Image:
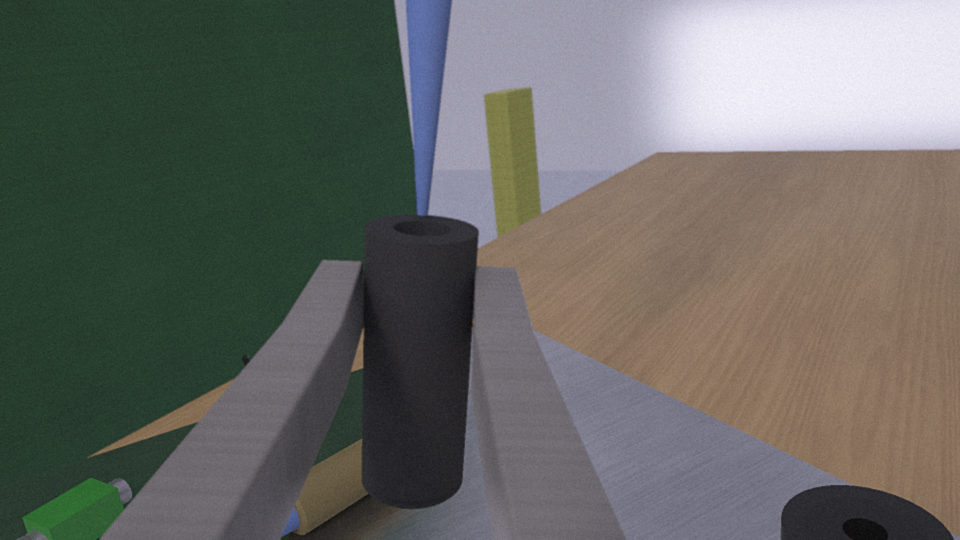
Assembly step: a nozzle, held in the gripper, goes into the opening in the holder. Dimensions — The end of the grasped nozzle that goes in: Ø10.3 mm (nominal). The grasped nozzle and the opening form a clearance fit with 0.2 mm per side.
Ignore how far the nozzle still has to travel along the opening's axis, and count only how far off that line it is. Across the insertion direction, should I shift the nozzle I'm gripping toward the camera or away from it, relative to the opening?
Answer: I should shift it toward the camera.
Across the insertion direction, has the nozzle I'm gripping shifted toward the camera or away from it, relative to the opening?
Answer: It has shifted away from the camera.
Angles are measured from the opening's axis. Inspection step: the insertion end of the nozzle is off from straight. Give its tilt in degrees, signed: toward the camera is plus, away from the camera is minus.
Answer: 2°
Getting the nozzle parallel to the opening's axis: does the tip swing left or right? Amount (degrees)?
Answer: 1° left
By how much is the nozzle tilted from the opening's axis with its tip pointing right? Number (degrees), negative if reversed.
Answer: +1
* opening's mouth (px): (422, 228)
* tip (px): (422, 214)
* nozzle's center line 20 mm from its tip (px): (425, 109)
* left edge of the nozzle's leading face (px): (417, 214)
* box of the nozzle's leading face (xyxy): [417, 213, 428, 215]
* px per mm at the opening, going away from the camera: 1.4
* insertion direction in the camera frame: [-0.06, 0.95, 0.31]
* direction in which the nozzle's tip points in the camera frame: [-0.05, 0.96, 0.28]
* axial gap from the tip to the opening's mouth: 1 mm
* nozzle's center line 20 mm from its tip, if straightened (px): (427, 110)
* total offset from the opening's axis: 8 mm
